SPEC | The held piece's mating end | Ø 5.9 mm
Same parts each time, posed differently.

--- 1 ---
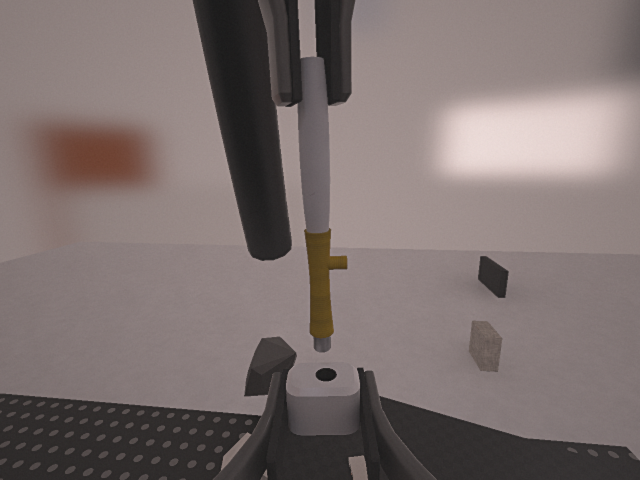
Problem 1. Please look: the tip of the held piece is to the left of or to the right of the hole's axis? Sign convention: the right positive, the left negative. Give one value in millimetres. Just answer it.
-1.0
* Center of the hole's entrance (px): [326, 374]

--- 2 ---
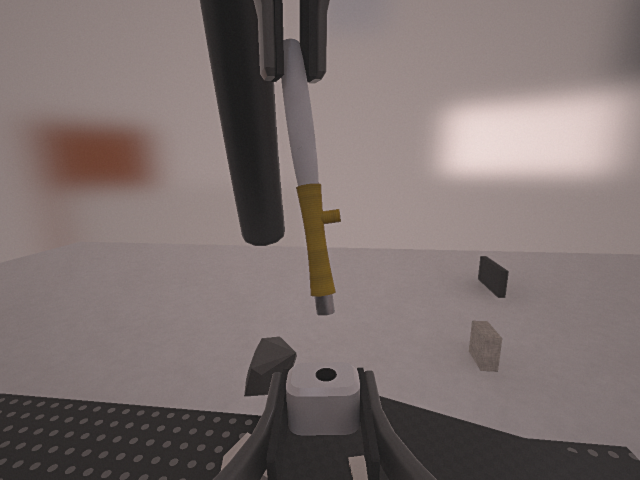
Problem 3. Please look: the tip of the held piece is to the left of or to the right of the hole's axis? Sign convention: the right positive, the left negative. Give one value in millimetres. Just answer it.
0.5
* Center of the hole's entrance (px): [326, 374]

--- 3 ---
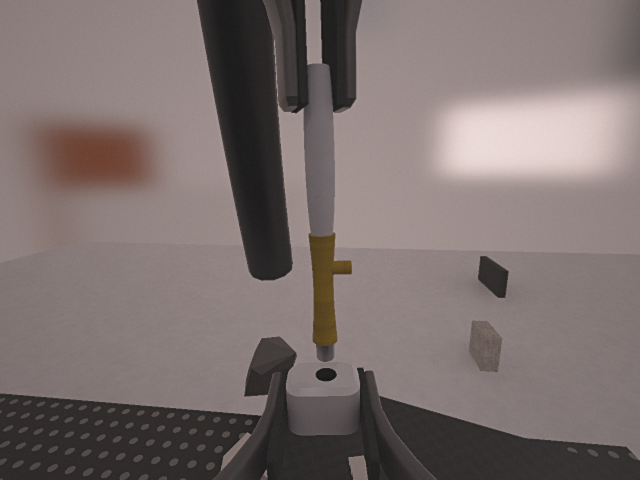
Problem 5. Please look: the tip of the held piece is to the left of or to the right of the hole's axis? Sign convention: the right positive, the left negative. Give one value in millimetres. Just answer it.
0.0
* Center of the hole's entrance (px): [326, 374]

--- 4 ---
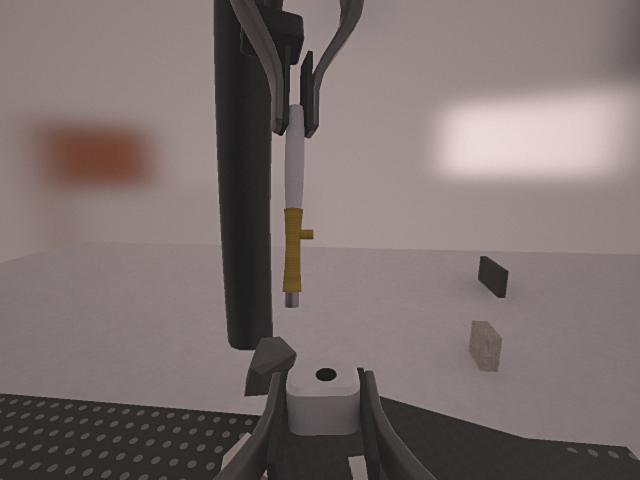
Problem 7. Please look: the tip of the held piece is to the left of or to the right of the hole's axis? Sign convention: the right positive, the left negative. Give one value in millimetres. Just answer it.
-11.6
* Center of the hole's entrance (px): [326, 374]

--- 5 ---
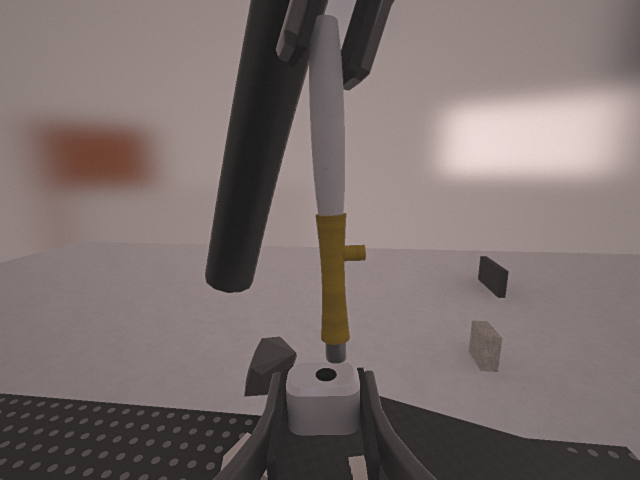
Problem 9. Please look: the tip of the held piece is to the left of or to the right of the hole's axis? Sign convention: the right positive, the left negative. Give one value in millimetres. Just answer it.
3.2
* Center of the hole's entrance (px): [326, 374]

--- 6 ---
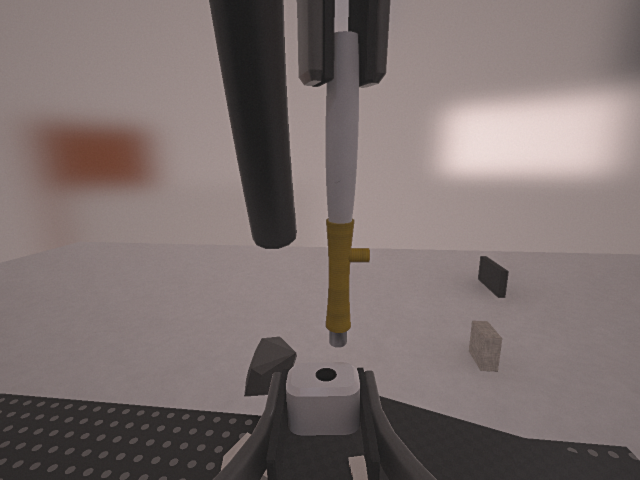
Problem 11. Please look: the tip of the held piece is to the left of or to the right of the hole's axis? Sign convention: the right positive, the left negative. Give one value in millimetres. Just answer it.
4.1
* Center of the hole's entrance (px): [326, 374]

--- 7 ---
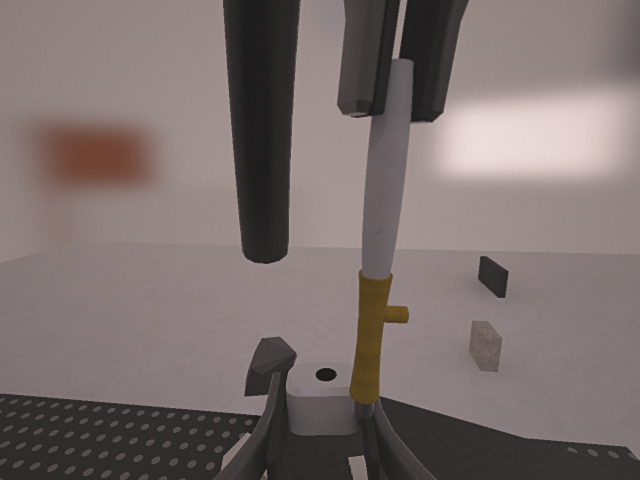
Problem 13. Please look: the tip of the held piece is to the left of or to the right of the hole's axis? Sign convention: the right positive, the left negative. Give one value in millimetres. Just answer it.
10.7
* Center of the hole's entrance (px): [326, 374]

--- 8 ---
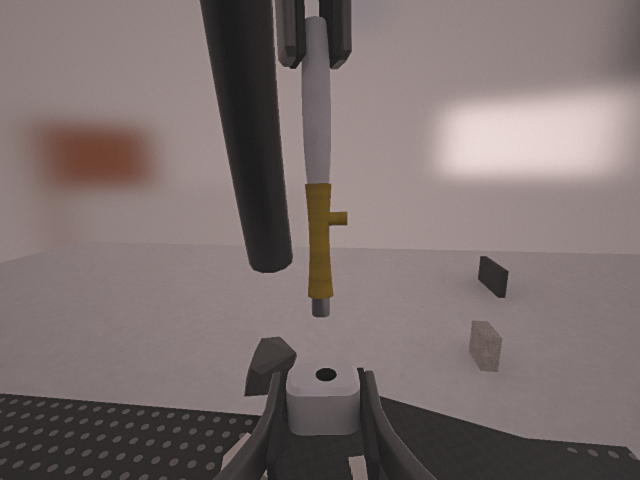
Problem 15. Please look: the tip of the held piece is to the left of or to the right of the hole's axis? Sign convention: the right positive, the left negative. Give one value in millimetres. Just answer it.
-1.0
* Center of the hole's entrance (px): [326, 374]
